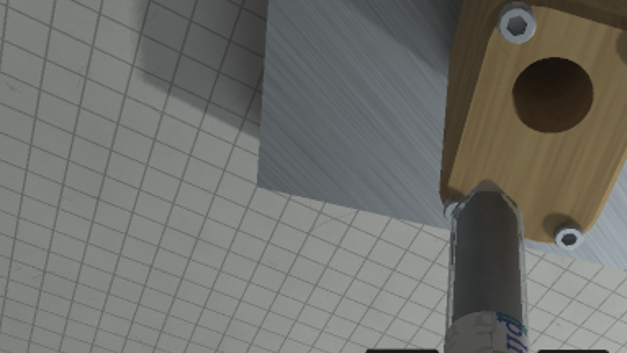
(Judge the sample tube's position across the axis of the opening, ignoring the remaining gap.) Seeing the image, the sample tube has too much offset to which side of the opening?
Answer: The left
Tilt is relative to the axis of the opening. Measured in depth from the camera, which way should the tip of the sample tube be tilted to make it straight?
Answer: Toward the camera
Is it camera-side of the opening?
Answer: No.
